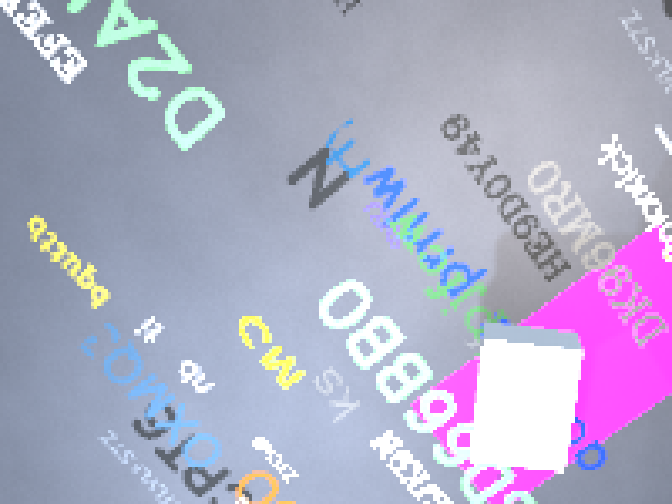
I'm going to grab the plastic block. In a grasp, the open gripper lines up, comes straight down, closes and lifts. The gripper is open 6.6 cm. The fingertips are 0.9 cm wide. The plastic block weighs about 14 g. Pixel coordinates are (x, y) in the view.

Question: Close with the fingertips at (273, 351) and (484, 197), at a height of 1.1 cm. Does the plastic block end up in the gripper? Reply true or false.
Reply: false
